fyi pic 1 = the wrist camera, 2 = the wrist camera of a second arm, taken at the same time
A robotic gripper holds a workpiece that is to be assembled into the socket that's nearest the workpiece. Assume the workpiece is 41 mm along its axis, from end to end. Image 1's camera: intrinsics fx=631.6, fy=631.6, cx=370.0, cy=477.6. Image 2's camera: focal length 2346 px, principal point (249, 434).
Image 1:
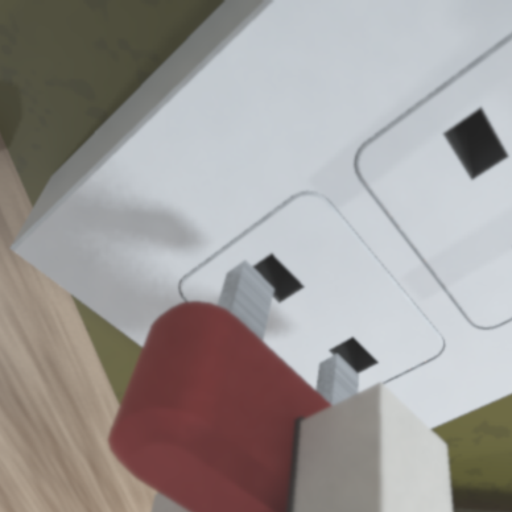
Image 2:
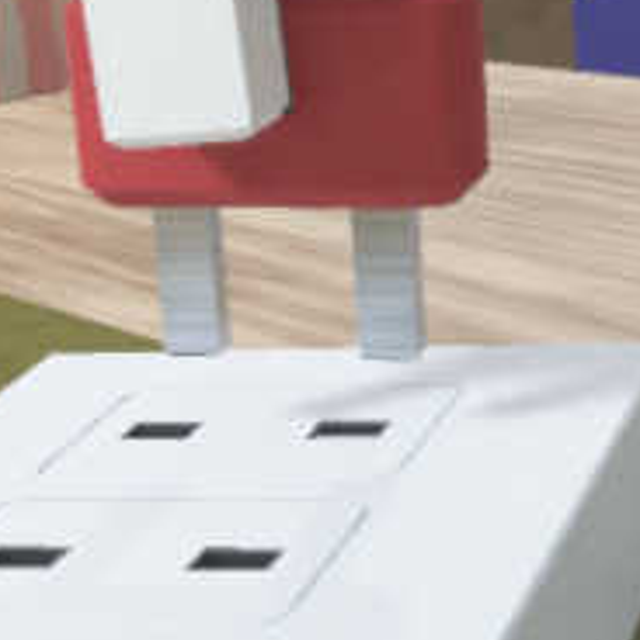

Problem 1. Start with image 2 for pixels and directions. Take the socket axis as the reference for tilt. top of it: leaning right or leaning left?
right

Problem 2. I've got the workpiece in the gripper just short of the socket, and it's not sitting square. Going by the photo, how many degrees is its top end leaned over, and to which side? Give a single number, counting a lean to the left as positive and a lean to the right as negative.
-2°

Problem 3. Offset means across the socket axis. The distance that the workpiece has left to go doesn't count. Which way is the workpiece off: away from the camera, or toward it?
toward

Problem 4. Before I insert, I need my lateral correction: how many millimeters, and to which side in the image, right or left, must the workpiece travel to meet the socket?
5 mm, left

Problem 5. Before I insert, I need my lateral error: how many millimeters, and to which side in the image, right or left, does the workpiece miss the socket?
5 mm, right
